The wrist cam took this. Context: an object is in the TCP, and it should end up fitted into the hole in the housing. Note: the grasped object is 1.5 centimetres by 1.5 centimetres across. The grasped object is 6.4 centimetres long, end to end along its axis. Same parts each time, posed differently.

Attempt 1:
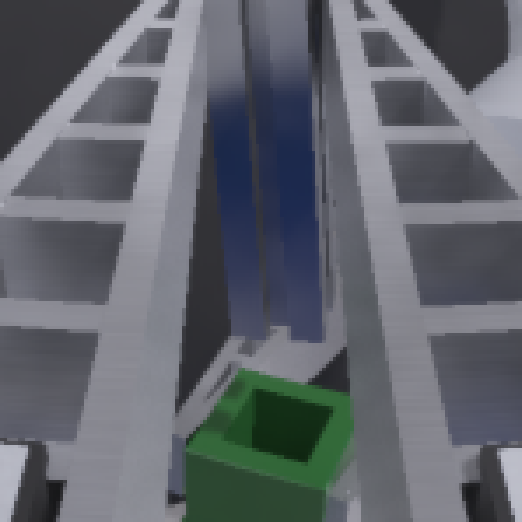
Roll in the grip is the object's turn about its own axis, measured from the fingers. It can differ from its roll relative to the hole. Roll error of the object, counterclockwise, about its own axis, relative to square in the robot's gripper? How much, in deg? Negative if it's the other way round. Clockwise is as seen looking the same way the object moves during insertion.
-11
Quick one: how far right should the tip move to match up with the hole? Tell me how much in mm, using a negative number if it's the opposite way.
-0.1
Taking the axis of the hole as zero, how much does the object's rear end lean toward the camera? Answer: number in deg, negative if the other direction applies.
-2
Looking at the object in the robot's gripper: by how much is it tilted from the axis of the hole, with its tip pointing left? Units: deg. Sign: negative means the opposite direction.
-6
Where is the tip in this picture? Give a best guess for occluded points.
(285, 314)
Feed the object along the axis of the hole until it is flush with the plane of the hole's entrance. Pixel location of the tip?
(279, 423)
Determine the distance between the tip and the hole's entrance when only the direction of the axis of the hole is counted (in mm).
26.1 mm

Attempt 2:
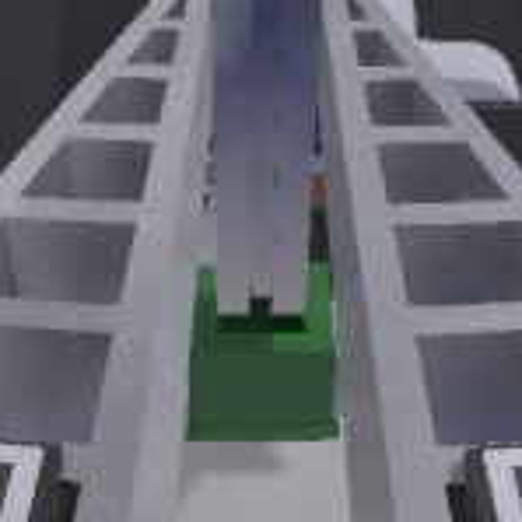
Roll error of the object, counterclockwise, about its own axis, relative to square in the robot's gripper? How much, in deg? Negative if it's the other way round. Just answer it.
0
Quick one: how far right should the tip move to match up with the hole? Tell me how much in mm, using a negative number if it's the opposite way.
0.3
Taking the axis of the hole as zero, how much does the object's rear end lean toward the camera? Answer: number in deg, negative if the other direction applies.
6
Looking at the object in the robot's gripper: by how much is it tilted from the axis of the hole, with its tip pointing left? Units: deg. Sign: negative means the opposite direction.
1
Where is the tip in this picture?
(261, 283)
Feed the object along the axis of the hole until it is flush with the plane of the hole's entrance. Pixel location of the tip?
(260, 323)
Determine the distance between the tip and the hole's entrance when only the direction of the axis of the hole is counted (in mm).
9.8 mm

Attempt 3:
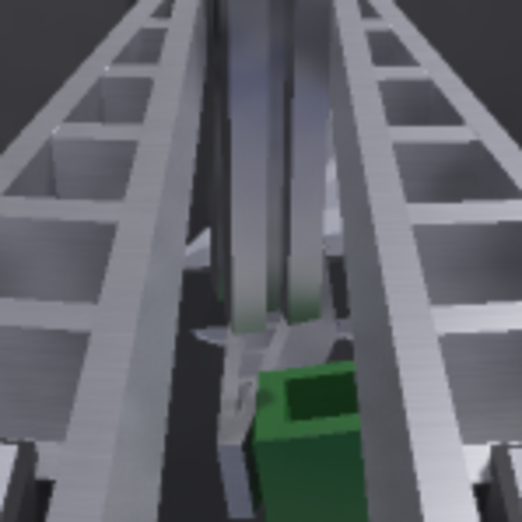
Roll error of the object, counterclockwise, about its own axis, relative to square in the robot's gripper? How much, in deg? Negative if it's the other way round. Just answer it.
17
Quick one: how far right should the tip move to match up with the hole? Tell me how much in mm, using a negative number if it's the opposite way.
8.7
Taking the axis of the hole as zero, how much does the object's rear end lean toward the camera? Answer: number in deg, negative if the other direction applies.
18
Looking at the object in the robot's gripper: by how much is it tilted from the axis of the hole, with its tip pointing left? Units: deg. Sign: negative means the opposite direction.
7
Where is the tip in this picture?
(264, 300)
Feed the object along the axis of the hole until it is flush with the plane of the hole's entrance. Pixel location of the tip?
(278, 387)
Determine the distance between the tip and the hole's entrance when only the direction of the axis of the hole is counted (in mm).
17.7 mm

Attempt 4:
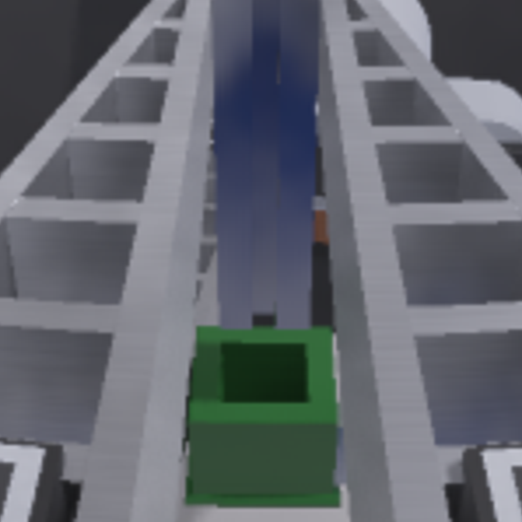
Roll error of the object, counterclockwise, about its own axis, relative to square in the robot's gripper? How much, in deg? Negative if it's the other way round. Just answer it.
0
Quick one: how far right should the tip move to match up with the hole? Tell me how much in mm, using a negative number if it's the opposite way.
0.0
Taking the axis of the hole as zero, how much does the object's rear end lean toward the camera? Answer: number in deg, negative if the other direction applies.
0
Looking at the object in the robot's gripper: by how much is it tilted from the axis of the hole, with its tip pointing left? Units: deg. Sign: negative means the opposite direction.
0
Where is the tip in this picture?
(264, 300)
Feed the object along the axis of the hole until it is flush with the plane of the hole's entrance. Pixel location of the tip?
(263, 371)
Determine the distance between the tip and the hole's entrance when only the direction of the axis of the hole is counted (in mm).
17.7 mm

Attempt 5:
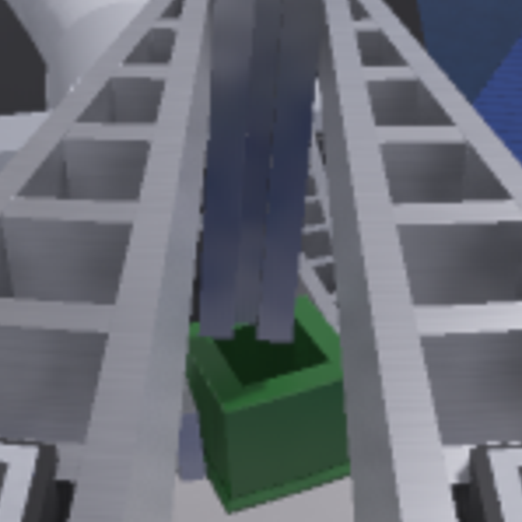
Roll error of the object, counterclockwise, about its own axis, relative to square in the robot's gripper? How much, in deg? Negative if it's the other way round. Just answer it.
0
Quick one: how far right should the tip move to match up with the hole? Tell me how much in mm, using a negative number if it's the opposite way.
3.5
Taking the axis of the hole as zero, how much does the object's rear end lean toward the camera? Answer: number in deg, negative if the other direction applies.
1
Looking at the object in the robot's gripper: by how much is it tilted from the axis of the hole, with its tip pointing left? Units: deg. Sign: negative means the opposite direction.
6
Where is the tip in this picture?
(246, 312)
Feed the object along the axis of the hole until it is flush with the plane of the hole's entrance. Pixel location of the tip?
(248, 354)
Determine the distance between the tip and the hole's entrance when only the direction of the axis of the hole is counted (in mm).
9.2 mm

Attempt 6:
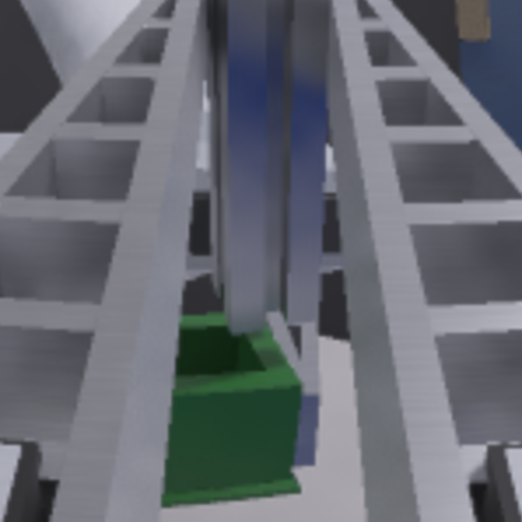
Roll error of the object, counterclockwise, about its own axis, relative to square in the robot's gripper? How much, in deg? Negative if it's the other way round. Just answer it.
15
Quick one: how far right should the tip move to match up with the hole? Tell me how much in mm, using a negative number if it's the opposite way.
-8.8
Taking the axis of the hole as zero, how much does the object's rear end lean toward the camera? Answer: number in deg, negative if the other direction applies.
13
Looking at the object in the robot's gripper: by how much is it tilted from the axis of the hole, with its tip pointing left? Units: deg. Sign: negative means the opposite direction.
-4
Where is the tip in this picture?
(264, 300)
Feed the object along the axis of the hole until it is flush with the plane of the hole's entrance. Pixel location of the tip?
(259, 342)
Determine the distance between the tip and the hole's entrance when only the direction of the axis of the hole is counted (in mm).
8.7 mm

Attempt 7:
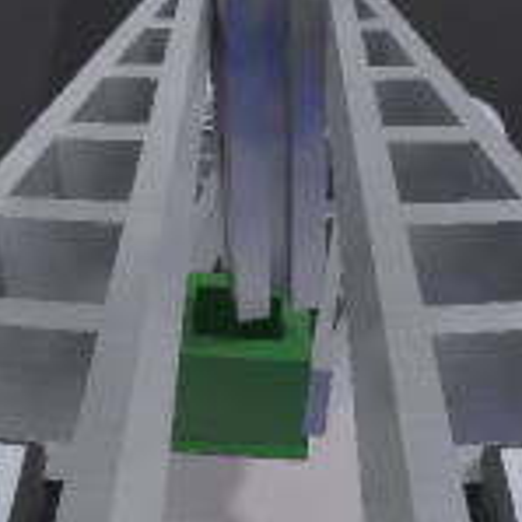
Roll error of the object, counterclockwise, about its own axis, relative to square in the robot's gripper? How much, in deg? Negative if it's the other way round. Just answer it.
13
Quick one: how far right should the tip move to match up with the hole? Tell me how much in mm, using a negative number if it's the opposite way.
-5.5
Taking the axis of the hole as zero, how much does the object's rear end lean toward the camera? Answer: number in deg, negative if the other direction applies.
11
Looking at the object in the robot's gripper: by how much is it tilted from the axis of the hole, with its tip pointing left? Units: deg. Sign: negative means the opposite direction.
-5
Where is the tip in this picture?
(271, 284)
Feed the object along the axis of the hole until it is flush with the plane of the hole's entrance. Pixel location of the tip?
(268, 316)
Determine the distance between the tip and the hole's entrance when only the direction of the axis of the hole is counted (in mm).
7.2 mm

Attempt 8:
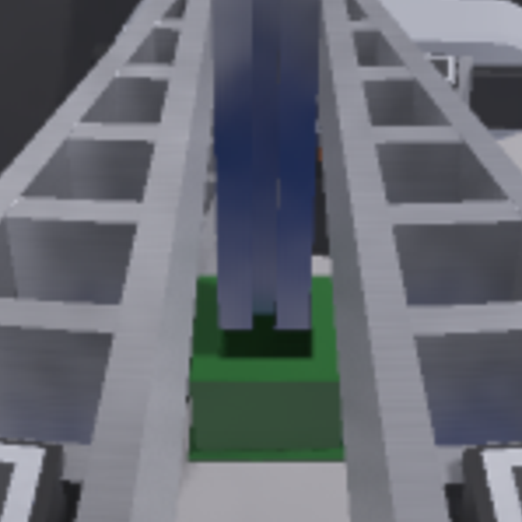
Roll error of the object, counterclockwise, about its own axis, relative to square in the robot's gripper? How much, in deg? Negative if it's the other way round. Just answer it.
0
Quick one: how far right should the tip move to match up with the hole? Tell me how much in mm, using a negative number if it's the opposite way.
0.4
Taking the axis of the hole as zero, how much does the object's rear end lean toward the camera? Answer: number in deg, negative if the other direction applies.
-6
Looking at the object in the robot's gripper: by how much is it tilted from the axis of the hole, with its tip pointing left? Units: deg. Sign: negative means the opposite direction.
1
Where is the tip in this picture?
(264, 300)
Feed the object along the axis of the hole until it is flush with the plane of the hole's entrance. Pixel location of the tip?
(264, 324)
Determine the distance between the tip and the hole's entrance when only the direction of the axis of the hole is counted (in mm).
6.4 mm
